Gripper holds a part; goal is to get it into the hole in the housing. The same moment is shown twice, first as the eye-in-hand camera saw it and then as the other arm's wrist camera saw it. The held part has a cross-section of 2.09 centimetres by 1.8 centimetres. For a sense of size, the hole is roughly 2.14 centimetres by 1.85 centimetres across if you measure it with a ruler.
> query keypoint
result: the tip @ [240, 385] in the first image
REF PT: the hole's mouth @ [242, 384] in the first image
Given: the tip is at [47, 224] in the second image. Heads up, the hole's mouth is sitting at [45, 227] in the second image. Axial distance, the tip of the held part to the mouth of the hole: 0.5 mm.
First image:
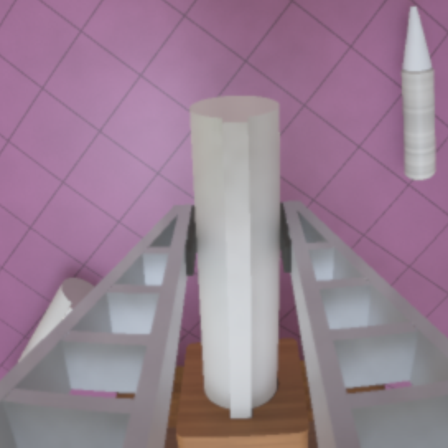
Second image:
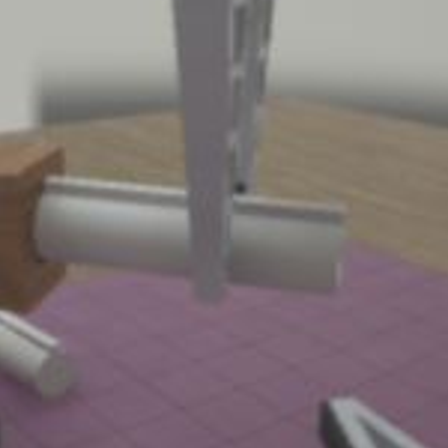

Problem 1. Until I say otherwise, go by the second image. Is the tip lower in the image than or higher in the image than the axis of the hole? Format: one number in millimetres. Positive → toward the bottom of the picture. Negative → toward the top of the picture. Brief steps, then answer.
Tip at [47, 224], hole at [45, 227]
Gap along the axis ≈ 0.5 mm
Pushed straight in, it lands at [45, 224]
Its miss has a component of 3.9 px toward the top of the picture
Scale that way ≈ 3.97 px/mm
Offset = 3.9 / 3.97 = 1.0 mm
=> -1.0

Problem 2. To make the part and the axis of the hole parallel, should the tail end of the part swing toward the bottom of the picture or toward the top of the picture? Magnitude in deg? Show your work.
Tip at [47, 224]
50 mm back along its center line: [244, 247]
If it were straight, that would be at [246, 240]
The difference has a component of 7.2 px toward the bottom of the picture
At about 4.24 px/mm, that's 7.2 / 4.24 = 1.7 mm
Its tail end leans asin(1.7 / 50) = 2° that way, so its tip points toward the top of the picture
=> 2 deg up

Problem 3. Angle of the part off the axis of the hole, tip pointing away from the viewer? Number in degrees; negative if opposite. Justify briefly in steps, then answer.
If it were straight, the part would be seen about 70° from end-on
It's seen about 68° from end-on
Its tail end leans 70 - 68 = 2° toward the viewer, so its tip points away from the viewer
=> 2
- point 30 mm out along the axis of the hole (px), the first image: [236, 290]
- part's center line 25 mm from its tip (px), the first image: [239, 307]
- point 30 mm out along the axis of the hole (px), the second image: [161, 237]
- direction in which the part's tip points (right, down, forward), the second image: [-0.94, -0.10, 0.33]
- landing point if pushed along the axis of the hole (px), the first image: [240, 387]
